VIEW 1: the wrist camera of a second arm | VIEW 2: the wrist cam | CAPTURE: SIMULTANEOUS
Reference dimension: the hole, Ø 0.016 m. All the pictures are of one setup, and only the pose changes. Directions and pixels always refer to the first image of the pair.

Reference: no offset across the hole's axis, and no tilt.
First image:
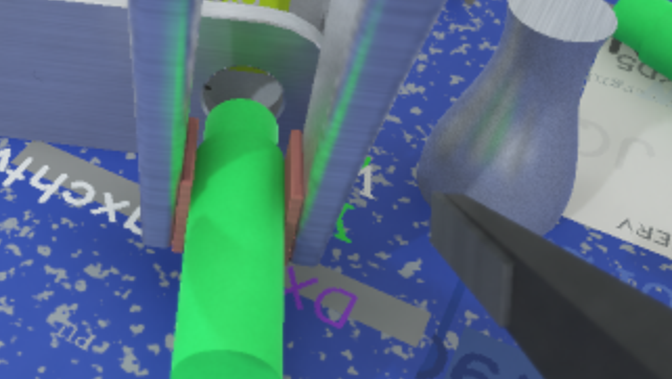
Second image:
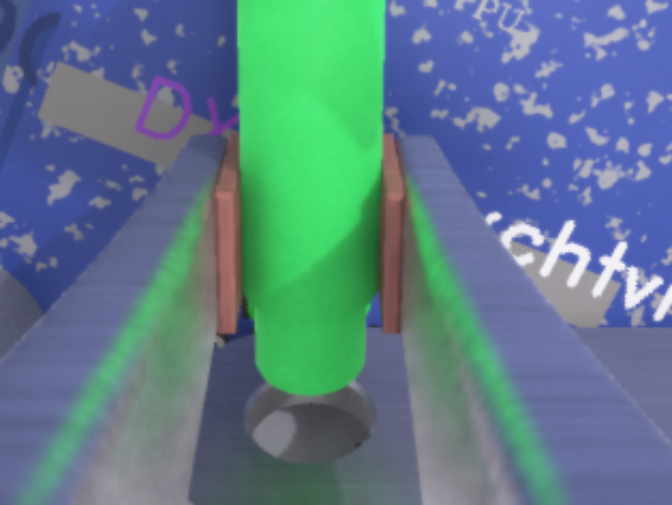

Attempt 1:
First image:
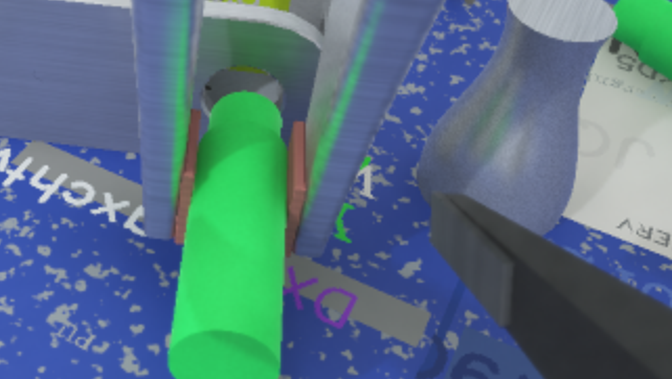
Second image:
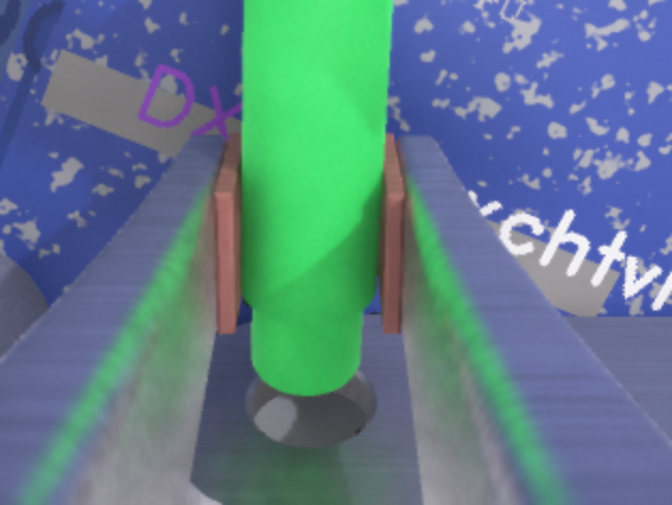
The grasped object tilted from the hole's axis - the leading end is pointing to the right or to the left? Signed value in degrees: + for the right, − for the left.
1

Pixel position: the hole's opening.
(242, 99)

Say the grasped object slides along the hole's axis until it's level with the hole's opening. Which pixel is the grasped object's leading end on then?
(246, 97)

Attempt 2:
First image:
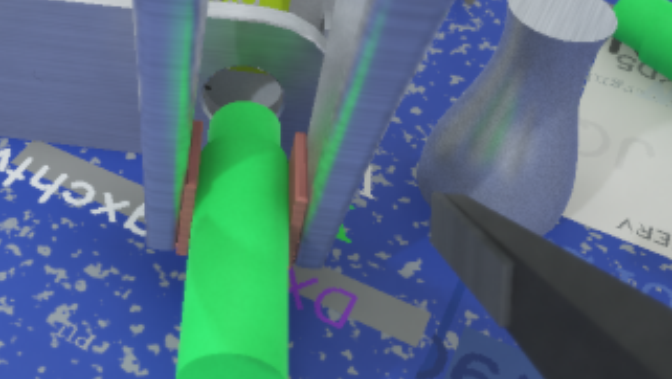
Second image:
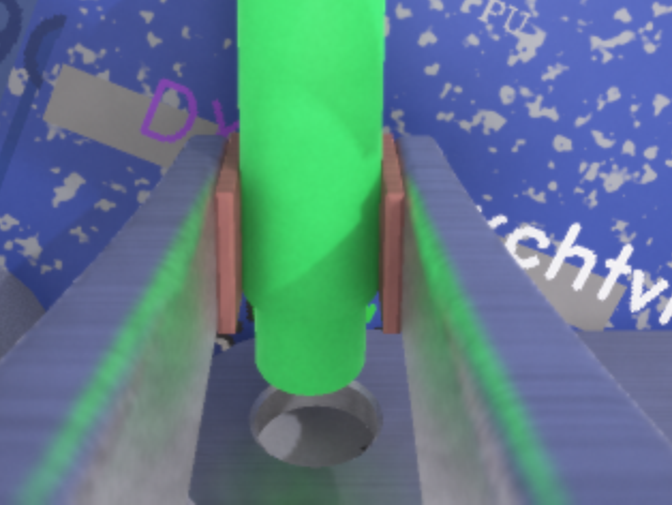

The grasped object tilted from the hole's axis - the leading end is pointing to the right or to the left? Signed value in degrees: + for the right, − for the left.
0

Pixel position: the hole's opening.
(242, 99)

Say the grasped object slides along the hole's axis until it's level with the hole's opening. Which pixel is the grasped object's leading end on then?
(246, 100)
